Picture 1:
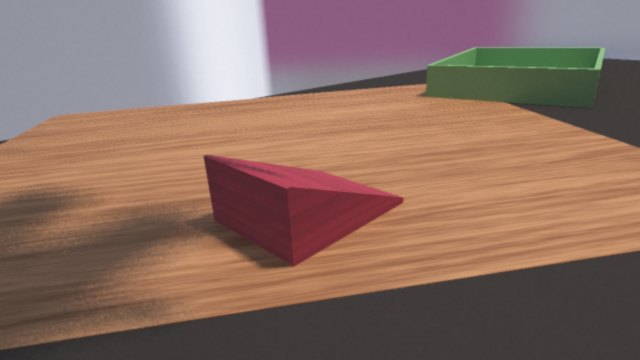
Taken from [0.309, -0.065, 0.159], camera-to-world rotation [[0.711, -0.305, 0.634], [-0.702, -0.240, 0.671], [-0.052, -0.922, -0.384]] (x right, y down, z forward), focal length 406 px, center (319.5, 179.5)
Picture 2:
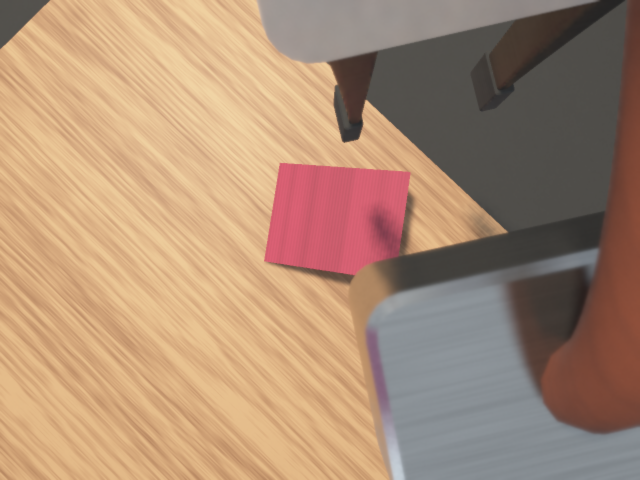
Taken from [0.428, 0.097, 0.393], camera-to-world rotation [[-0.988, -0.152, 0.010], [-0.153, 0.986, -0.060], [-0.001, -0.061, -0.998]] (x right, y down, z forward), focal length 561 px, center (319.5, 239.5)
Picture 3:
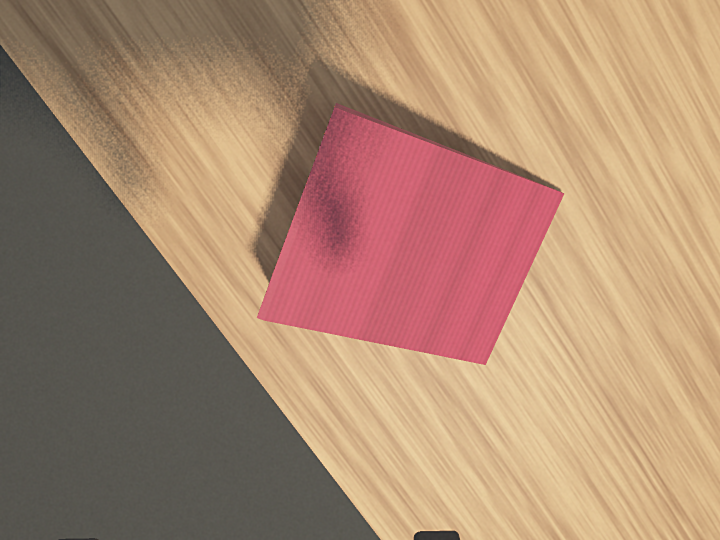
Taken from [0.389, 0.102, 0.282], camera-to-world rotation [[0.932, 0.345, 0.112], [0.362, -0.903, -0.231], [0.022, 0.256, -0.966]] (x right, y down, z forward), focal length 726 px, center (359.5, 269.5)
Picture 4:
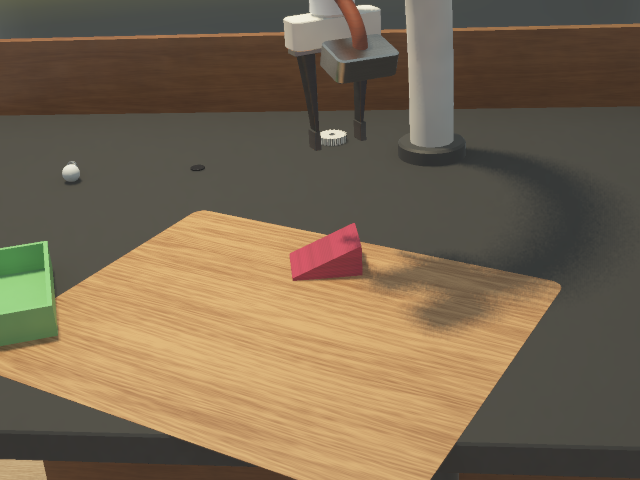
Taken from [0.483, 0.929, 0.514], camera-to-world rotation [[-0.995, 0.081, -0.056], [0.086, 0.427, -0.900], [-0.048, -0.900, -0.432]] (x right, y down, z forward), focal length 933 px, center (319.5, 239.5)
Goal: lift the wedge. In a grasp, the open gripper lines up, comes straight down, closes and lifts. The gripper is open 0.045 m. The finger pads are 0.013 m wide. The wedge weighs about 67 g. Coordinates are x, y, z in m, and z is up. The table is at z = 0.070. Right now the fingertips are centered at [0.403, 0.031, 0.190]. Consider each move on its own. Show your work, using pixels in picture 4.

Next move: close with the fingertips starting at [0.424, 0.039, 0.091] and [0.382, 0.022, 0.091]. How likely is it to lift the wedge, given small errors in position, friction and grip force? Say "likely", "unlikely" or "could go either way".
Open fingertips: [322, 236] and [360, 226]
Their height above the table: 0.021 m
Way in: clear.
The fingers overlap it by 0.006 m from their tips.
They meet a corner or a slope.
That's too steep for friction to hold.
Answer: unlikely

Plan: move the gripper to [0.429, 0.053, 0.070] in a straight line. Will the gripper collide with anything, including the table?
Path of the gripper's tip: [338, 143] to [320, 260]
Height above the table: 0.120 m to 0.000 m
After 0.092 m, a finger hits the wedge at [352, 226].
Answer: Yes
